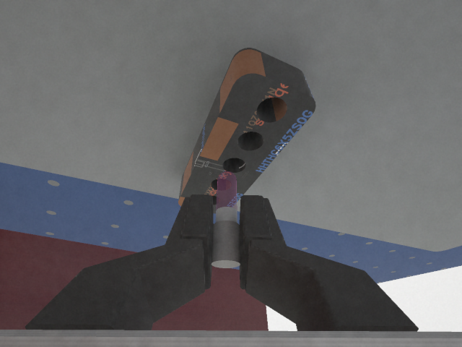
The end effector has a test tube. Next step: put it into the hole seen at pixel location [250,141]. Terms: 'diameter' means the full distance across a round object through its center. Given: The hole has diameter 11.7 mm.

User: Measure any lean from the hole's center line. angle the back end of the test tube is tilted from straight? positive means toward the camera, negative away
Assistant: -2°
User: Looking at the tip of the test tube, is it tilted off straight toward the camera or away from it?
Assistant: Toward
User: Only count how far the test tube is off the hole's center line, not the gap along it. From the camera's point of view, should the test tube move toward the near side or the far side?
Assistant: Toward the near side.
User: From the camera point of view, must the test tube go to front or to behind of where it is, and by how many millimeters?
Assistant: To front, 11 mm
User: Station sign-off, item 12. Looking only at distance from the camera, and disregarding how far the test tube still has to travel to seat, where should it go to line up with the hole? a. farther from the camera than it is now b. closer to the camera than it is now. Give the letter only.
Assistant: b
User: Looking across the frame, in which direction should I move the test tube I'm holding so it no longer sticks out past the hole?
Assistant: To the right.
